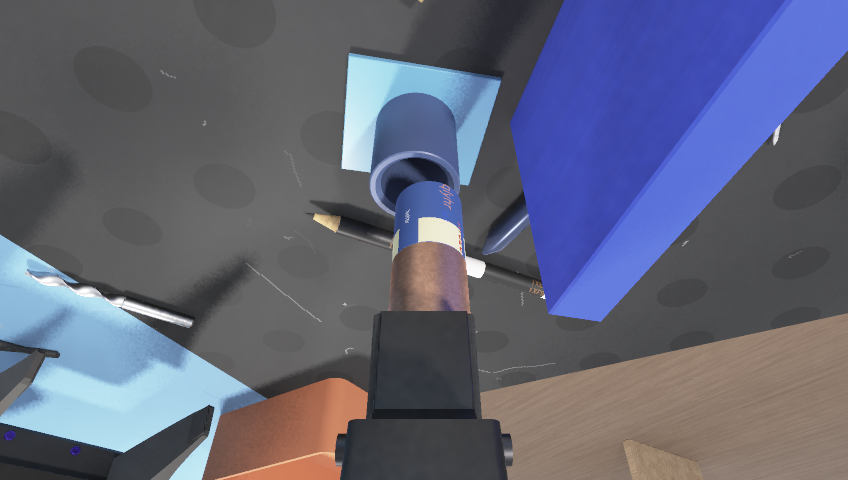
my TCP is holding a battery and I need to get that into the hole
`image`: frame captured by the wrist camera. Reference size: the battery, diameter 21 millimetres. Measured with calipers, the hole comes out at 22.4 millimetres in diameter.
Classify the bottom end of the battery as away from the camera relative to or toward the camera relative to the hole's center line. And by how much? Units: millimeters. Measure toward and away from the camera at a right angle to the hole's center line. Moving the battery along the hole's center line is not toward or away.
away, 1.5 mm
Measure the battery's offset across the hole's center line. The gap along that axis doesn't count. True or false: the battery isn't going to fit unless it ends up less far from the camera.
True
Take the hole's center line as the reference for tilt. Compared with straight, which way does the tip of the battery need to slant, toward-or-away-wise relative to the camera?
Toward the camera
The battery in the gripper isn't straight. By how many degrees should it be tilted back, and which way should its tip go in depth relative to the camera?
4°, tip toward the camera
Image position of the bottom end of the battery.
(428, 206)
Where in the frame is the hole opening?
(414, 188)
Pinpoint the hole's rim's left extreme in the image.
(380, 188)
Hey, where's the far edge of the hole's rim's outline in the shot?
(414, 212)
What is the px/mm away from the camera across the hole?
2.3
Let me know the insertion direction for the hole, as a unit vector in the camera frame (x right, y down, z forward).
[0.00, -0.73, 0.68]
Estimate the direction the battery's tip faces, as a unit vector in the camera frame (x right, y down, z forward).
[0.00, -0.68, 0.73]
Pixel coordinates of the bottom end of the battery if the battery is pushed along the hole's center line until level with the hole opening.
(428, 191)
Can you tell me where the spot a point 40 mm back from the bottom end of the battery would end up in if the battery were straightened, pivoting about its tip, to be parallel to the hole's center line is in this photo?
(429, 310)
